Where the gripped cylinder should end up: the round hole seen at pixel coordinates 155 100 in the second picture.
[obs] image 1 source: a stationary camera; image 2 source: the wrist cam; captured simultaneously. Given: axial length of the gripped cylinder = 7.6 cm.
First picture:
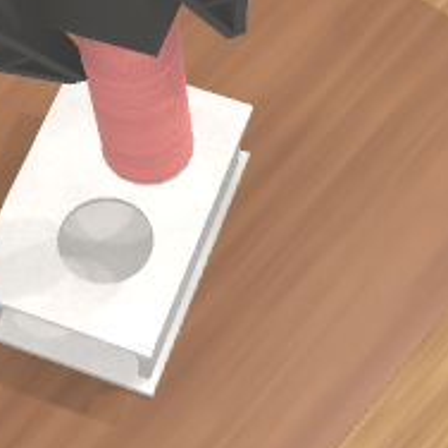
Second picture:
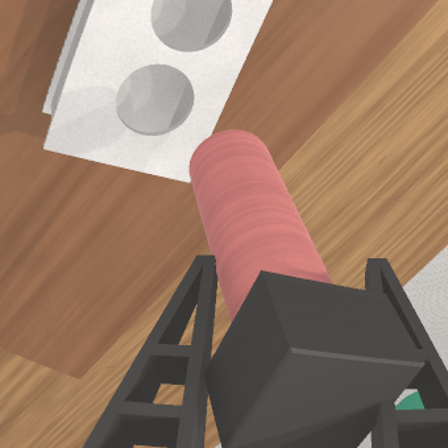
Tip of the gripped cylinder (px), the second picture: (229, 166)
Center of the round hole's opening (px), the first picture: (105, 240)
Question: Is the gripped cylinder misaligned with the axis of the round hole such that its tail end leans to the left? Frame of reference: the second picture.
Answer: Yes
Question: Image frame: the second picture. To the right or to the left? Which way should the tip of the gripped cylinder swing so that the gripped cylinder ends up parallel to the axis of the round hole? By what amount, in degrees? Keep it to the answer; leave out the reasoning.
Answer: 4° left
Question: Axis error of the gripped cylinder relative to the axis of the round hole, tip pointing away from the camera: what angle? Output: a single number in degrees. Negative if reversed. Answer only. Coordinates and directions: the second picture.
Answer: 2
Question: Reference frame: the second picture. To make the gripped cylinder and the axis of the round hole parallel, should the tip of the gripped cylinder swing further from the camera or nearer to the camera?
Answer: Nearer
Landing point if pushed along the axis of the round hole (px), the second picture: (192, 91)
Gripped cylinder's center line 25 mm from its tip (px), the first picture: (136, 82)
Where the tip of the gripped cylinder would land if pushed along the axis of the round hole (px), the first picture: (151, 231)
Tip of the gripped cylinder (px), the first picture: (147, 143)
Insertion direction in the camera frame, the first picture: [0.04, 0.52, 0.85]
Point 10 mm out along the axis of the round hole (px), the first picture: (103, 221)
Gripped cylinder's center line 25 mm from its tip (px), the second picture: (252, 226)
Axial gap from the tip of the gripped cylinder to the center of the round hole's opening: 43.0 mm
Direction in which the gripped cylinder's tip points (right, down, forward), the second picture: [-0.27, -0.48, 0.83]
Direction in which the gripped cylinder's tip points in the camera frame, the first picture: [0.11, 0.53, 0.84]
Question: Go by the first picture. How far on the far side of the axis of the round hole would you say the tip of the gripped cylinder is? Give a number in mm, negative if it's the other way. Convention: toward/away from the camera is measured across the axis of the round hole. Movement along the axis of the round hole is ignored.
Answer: 1.4
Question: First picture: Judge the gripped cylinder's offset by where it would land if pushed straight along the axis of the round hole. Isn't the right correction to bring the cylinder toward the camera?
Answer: Yes
